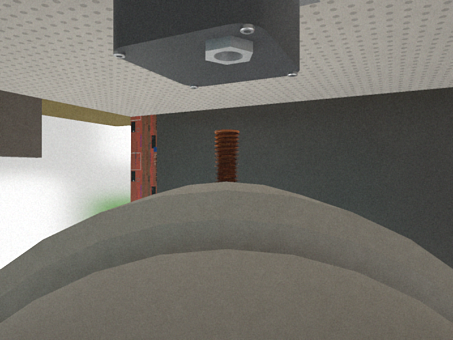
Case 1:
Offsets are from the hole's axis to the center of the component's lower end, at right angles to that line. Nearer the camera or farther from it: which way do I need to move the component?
Nearer the camera.
